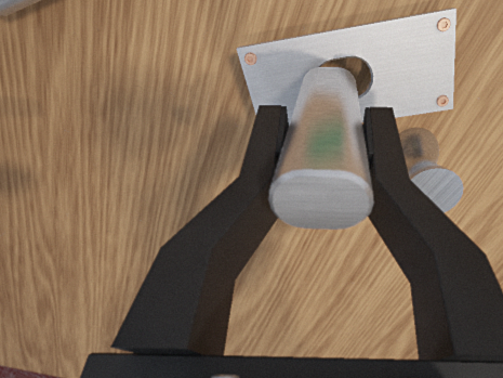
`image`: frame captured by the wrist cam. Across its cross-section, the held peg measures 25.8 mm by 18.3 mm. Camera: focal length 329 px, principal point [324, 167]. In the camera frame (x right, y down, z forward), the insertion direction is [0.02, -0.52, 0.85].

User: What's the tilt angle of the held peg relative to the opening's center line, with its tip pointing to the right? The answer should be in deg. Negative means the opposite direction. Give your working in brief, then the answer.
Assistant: Tip at [329, 85]
50 mm back along its center line: [325, 130]
If it were straight, that would be at [328, 130]
The difference has a component of 2.3 px to the left
At about 2.85 px/mm, that's 2.3 / 2.85 = 0.8 mm
Its rear end leans asin(0.8 / 50) = 1° that way, so its tip points to the right
=> 1
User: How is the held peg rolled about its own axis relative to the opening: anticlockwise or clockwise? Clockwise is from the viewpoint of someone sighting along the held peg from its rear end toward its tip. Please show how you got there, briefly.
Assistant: Across its tip, its midline runs from [304, 85] to [353, 86]
Matched to the opening, that would run from [305, 89] to [353, 81]
So it's rolled about 10° clockwise
=> clockwise
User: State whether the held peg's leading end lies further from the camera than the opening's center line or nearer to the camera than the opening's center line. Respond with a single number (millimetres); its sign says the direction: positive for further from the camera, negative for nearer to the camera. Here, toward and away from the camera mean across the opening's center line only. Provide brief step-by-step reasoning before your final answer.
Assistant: Tip at [329, 85], opening at [343, 80]
Gap along the axis ≈ 4.7 mm
Pushed straight in, it lands at [329, 82]
Its miss has a component of 1.8 px further from the camera
Scale that way ≈ 2.02 px/mm
Offset = 1.8 / 2.02 = 0.9 mm
=> 0.9
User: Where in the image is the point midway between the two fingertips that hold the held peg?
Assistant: [325, 129]
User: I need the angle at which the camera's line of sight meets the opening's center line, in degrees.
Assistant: 17°
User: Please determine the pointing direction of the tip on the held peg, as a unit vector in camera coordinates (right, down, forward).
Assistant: [0.03, -0.53, 0.85]
